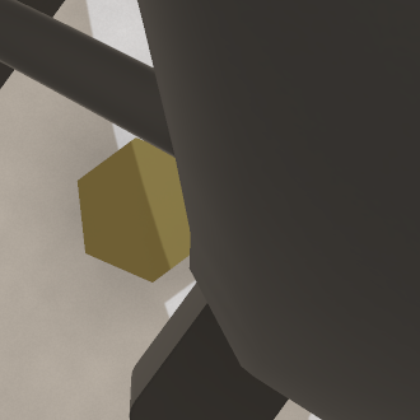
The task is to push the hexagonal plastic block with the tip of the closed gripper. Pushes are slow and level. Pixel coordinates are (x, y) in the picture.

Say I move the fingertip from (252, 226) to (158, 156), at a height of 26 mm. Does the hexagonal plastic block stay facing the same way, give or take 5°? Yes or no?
No
